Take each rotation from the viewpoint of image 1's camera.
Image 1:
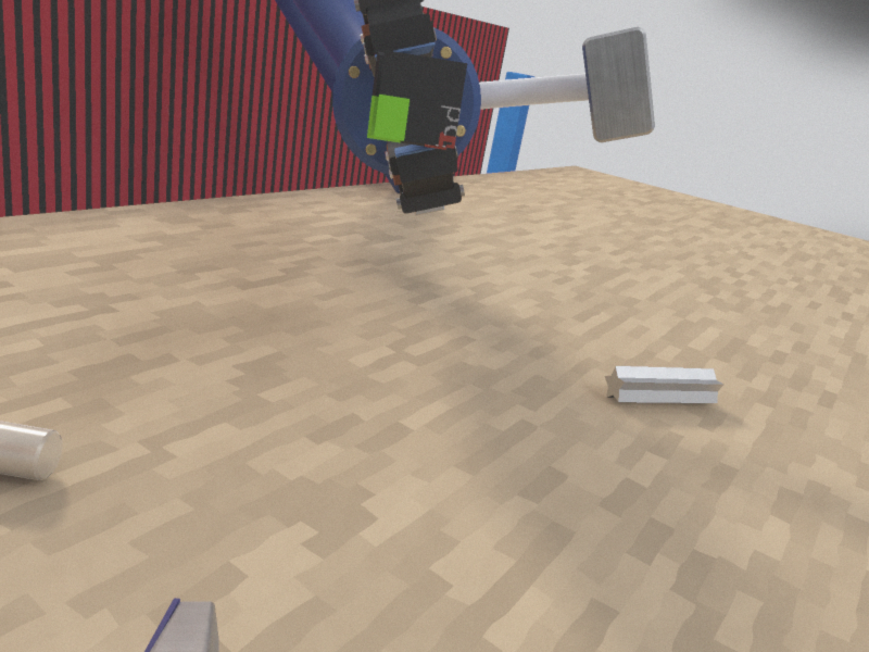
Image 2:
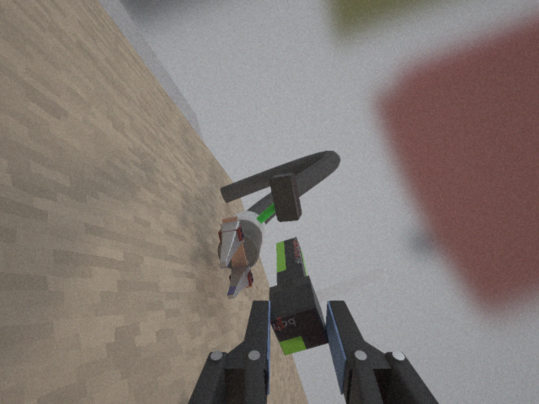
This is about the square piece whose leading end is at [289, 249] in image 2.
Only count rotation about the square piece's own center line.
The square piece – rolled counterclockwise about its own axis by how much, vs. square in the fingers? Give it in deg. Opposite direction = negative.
-20
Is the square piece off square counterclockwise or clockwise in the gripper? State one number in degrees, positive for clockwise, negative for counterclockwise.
+20
